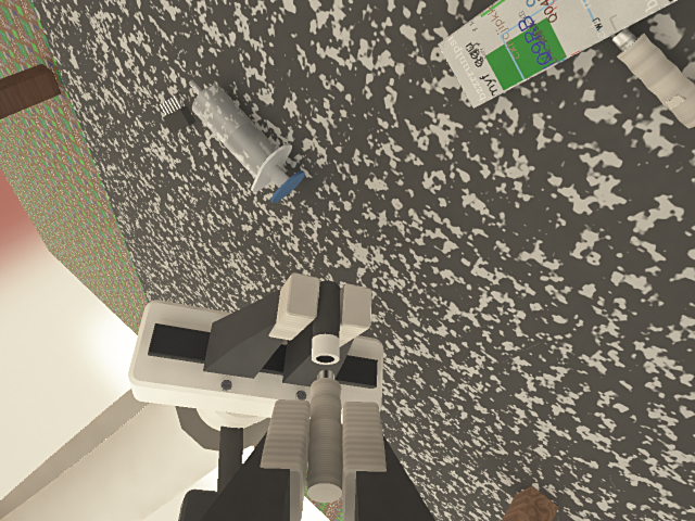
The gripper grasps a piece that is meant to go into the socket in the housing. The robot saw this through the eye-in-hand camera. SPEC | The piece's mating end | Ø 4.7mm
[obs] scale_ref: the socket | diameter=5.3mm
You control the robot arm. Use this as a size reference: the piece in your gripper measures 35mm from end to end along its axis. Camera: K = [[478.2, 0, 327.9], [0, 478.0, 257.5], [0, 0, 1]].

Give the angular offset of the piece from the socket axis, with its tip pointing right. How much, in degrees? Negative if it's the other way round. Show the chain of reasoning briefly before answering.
Tip at (326, 375)
30 mm back along its center line: (325, 473)
If it were straight, that would be at (322, 490)
The difference has a component of 1.7 px right
At about 4.15 px/mm, that's 1.7 / 4.15 = 0.4 mm
Its rear end leans asin(0.4 / 30) = 1° that way, so its tip points left
So: -1

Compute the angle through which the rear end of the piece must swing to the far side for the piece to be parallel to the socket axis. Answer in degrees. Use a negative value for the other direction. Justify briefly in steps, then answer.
If it were straight, the piece would be seen about 69° from end-on
It's seen about 48° from end-on
Its rear end leans 69 - 48 = 21° to the near side, so its tip points to the far side
So: 21

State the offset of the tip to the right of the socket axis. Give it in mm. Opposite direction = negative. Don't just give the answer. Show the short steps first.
Tip at (326, 375), socket at (325, 359)
Gap along the axis ≈ 3.1 mm
Pushed straight in, it lands at (326, 364)
Its miss has a component of 1.3 px right
Scale that way ≈ 3.51 px/mm
Offset = 1.3 / 3.51 = 0.4 mm
So: 0.4

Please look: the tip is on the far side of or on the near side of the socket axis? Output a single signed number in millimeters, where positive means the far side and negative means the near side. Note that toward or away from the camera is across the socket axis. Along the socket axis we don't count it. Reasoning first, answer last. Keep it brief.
Tip at (326, 375), socket at (325, 359)
Gap along the axis ≈ 3.1 mm
Pushed straight in, it lands at (326, 364)
Its miss has a component of 5.6 px to the far side
Scale that way ≈ 1.39 px/mm
Offset = 5.6 / 1.39 = 4.0 mm
So: 4.0

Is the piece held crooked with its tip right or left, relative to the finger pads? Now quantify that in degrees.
Left, 1°

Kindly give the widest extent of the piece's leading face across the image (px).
16 px

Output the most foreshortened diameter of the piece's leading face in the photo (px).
11 px

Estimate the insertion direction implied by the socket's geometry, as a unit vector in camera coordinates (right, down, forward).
[0.03, -0.82, 0.57]

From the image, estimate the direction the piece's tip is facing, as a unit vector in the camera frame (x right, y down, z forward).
[0.00, -0.56, 0.83]

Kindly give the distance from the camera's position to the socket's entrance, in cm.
13.8 cm

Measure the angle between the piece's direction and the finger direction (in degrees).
21°

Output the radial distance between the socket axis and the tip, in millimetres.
4.1 mm
